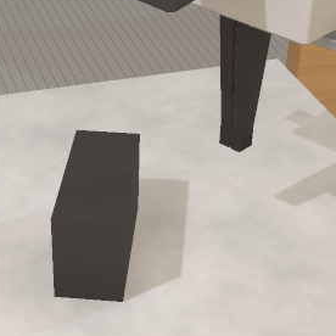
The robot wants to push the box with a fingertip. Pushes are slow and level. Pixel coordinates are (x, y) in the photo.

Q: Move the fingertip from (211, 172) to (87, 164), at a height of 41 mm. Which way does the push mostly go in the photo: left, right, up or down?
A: left

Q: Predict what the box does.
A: It slides, and turns counterclockwise by about 35° (seen from above).
